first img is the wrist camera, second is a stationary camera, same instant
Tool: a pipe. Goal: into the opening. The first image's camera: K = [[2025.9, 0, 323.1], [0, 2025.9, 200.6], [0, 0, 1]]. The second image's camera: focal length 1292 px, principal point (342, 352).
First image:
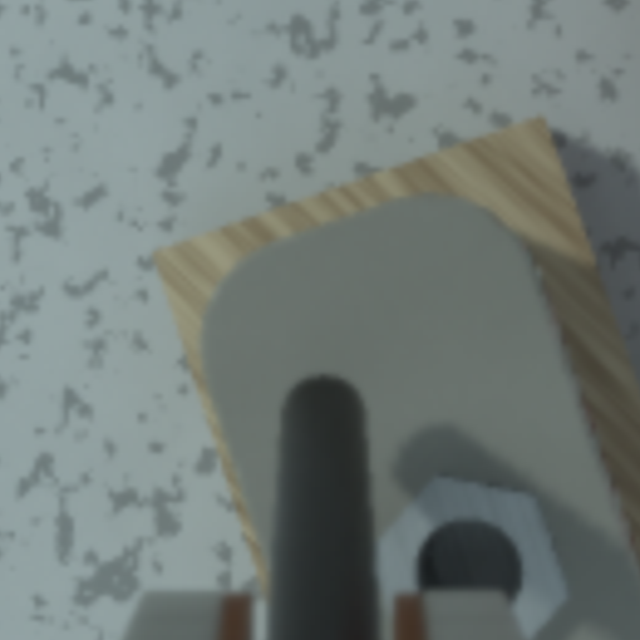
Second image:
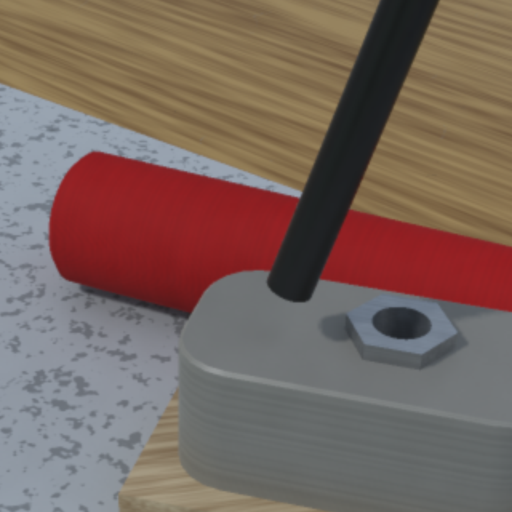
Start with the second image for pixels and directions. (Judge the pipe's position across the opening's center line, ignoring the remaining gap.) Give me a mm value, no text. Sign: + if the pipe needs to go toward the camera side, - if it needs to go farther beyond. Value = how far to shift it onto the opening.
-4.4
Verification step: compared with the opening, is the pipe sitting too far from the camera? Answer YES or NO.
NO
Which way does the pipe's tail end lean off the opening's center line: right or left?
Right
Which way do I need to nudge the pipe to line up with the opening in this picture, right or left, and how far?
Right, 19.4 mm
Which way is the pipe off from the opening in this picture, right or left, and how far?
Left, 19.4 mm
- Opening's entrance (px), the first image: (468, 572)
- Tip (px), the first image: (323, 416)
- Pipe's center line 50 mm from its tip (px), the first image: (323, 624)
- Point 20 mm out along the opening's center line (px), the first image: (453, 598)
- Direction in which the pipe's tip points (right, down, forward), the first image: [0.00, -0.18, 0.98]
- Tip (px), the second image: (289, 287)
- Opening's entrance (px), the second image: (401, 322)
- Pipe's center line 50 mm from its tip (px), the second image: (403, 14)
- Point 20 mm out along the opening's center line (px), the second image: (413, 220)
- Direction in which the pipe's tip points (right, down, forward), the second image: [-0.35, 0.77, 0.54]
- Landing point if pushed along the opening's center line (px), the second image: (287, 327)
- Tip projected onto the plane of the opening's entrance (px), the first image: (334, 413)
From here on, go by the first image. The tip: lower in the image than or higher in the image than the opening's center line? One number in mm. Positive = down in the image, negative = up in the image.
-15.1
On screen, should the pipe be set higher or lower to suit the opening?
lower
